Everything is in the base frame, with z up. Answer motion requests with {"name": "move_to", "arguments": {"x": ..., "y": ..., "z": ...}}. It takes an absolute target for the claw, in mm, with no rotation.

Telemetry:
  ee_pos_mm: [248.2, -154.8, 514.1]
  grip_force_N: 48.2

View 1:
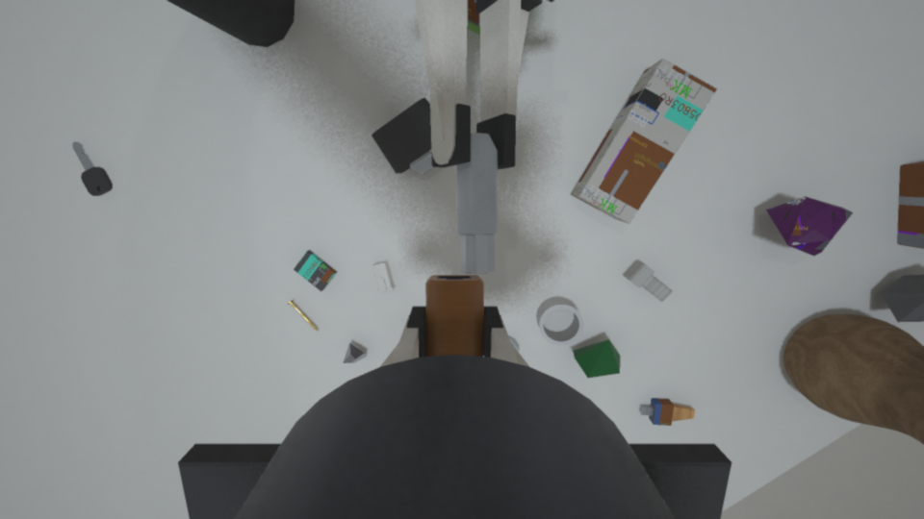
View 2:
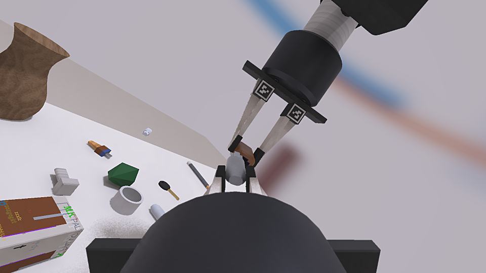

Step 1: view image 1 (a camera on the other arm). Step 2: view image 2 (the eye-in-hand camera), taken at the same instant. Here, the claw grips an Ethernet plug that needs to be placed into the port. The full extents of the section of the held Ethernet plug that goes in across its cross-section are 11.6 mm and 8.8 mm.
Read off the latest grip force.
48.2 N
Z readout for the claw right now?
514.1
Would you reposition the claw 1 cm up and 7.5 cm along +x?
{"name": "move_to", "arguments": {"x": 323.2, "y": -154.8, "z": 524.1}}
